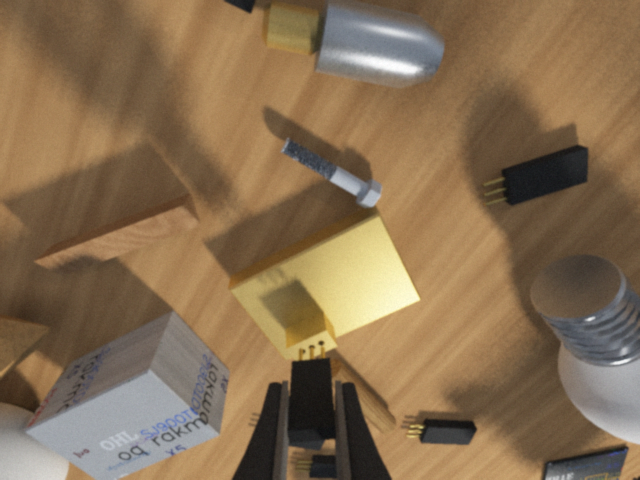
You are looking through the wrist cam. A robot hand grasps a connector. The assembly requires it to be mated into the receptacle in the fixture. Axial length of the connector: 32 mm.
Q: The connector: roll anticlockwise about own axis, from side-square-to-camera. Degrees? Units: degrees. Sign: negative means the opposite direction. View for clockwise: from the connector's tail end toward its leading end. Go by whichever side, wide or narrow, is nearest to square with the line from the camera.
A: 6
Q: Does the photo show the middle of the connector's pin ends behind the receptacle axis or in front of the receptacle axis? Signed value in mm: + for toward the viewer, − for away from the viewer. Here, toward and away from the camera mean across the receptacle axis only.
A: 2.2
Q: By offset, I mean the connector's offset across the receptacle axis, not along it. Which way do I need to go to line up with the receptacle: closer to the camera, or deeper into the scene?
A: Deeper into the scene.
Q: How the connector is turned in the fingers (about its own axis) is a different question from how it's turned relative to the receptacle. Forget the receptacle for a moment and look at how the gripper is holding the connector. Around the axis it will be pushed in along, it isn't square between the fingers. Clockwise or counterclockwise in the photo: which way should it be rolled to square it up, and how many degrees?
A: clockwise, 6 degrees
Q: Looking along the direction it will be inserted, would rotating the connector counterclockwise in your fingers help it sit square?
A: No
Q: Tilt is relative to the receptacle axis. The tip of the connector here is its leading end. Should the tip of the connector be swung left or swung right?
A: It should be swung left.
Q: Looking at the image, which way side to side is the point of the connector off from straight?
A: Right
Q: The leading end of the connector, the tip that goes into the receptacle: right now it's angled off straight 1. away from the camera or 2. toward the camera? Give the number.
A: 1
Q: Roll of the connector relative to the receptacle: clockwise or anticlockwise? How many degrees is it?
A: clockwise, 22°
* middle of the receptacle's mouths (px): (311, 347)
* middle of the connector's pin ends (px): (311, 348)
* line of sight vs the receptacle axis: 44°
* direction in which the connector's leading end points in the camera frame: [0.00, -0.38, 0.92]
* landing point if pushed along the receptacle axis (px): (311, 342)
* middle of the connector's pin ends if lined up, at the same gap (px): (312, 354)
